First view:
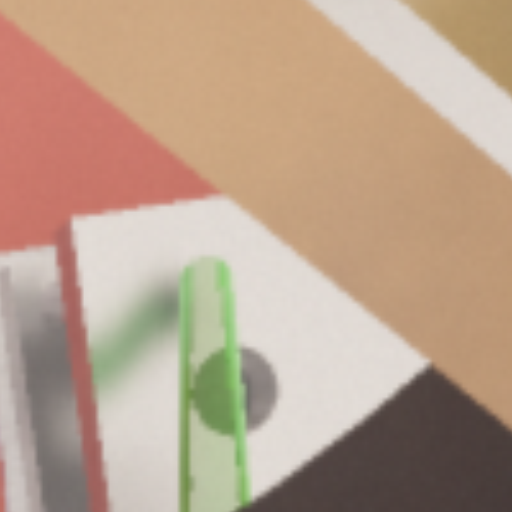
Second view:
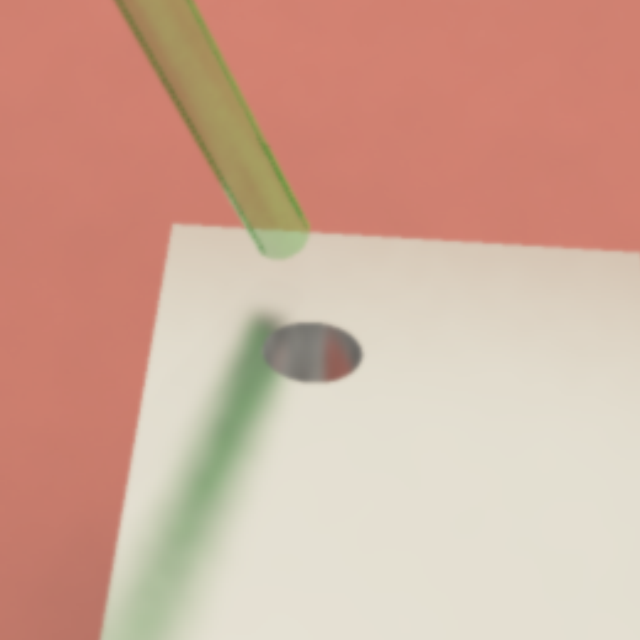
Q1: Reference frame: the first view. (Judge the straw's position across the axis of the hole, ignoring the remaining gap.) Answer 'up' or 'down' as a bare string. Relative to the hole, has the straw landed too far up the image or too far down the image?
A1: up
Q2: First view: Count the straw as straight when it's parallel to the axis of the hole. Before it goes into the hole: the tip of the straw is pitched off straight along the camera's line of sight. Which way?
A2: Away from the lens
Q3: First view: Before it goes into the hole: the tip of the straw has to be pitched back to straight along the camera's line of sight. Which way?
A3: Toward the lens
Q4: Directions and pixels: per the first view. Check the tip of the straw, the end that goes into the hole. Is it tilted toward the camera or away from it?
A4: Away from it
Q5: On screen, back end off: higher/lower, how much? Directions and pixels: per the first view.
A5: Lower, 19°
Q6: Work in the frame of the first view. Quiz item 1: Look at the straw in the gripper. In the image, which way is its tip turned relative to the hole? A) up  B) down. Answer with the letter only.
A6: A
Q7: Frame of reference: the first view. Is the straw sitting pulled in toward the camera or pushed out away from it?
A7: Pulled in toward the camera, 2 mm.
